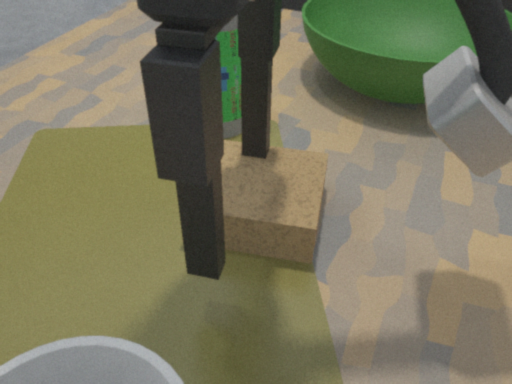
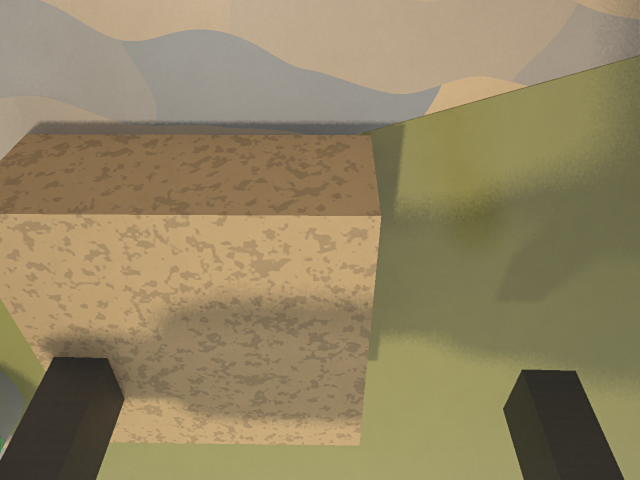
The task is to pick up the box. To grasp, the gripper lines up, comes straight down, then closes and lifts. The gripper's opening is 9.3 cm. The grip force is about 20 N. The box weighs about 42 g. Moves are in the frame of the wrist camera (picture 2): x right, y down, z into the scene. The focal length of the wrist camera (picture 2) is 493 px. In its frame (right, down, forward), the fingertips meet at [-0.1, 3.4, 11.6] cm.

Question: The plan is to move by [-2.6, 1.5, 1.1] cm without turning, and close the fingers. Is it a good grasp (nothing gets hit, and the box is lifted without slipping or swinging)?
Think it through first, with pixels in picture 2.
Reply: Open fingertips: [31, 427] and [393, 436]
Their height above the table: 3.1 cm
Way in: clear.
Between the pads: nothing. They close 0.3 cm short of it.
Answer: No.
